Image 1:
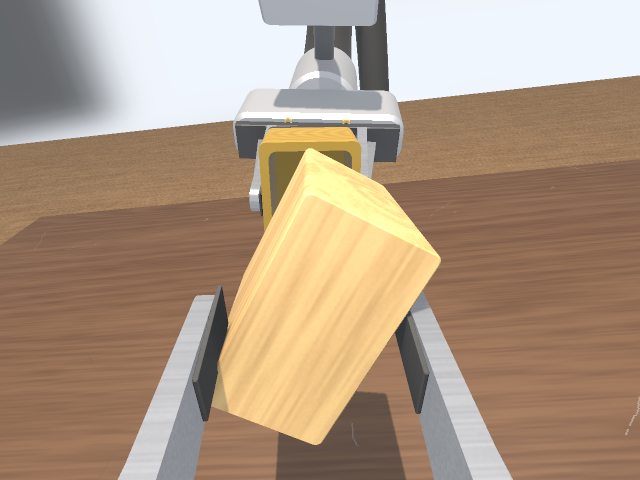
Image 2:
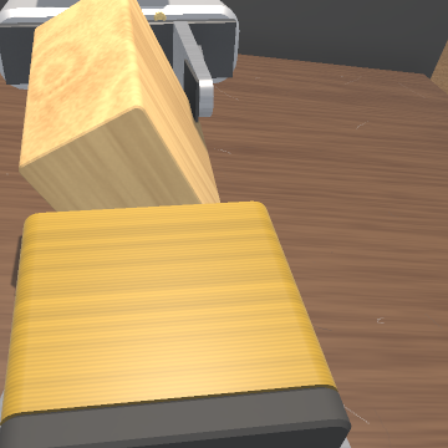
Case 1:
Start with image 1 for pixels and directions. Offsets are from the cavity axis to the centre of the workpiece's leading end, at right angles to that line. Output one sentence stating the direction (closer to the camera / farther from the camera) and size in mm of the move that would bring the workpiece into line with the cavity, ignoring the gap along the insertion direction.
Move it 5.3 mm farther from the camera.
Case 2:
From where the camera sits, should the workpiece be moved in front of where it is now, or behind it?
behind
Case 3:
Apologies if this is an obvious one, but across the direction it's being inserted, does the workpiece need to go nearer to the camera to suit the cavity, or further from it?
further
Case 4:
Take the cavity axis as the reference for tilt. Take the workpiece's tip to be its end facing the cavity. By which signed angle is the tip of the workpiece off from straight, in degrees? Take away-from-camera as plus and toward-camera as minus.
+4°
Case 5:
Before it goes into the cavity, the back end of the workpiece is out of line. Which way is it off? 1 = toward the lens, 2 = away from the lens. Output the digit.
1
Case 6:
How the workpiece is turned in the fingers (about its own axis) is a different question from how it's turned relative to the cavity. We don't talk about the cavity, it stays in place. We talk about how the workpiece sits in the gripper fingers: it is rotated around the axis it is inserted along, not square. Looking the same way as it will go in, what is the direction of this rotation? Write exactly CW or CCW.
CW
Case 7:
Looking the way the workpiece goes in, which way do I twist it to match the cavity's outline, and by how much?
Counterclockwise, 28°
